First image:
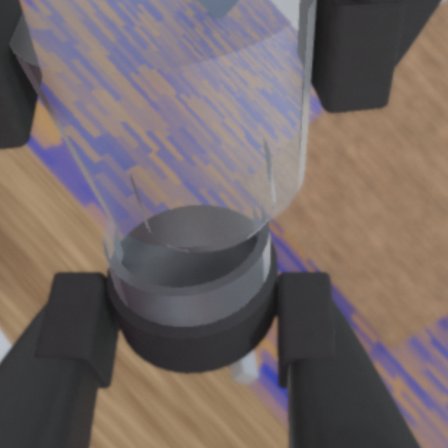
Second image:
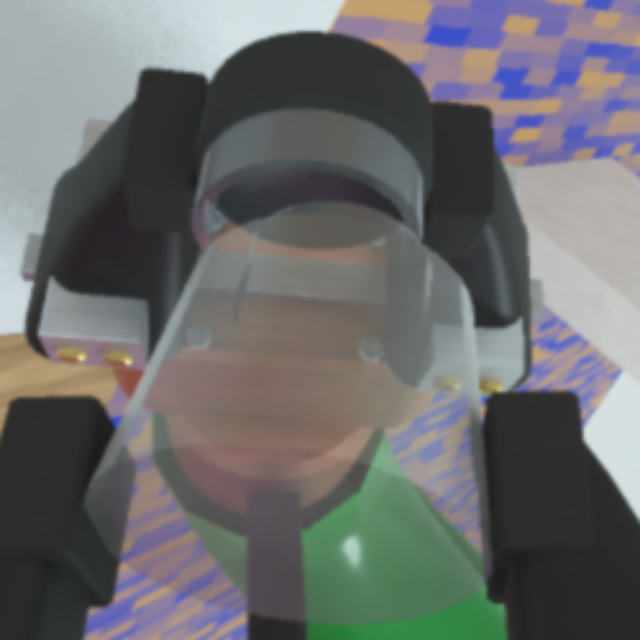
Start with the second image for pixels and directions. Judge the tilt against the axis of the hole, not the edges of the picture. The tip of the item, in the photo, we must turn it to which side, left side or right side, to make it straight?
left
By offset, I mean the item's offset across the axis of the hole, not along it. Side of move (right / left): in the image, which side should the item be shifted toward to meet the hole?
Left
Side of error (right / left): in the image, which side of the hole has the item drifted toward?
Right
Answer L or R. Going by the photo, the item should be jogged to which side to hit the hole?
L
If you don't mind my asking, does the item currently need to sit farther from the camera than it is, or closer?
farther
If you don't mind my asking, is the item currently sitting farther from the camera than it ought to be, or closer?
closer
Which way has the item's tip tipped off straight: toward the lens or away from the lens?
Away from the lens, by 3°.
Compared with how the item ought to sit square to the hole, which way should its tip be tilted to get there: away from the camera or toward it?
Toward it
